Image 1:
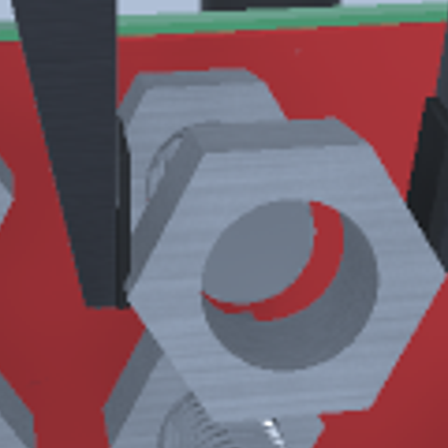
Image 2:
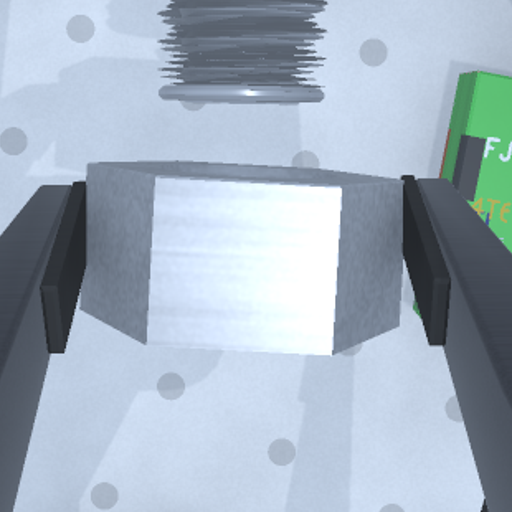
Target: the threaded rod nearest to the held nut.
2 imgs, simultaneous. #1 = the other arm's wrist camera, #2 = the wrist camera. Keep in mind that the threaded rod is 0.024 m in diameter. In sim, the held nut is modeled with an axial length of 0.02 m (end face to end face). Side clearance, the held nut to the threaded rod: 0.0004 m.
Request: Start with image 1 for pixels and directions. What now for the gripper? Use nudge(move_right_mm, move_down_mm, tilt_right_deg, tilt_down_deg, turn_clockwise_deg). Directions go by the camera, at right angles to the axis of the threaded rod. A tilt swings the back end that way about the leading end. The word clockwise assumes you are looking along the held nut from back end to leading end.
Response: nudge(-1.0, 1.5, 2, 0, 0)
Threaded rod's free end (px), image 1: (246, 237)
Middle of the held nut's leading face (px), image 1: (265, 245)
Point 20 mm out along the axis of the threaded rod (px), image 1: (273, 275)
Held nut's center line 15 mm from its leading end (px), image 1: (283, 274)
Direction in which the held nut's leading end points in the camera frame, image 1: [-0.17, -0.26, 0.95]
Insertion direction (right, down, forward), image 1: [-0.20, -0.26, 0.94]
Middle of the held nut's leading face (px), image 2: (248, 171)
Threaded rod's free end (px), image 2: (241, 101)
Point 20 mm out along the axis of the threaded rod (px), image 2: (238, 244)
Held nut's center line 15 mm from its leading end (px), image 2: (241, 279)
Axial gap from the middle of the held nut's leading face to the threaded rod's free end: 10 mm
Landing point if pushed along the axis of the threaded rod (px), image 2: (249, 101)
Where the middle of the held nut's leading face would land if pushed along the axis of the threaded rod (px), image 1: (253, 228)
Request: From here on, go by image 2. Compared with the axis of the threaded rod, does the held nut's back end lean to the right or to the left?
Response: Left
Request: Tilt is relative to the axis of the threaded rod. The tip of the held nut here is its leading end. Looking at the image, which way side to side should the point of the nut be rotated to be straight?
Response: Left
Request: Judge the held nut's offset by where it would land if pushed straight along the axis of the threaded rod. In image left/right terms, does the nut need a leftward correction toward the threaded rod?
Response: Yes
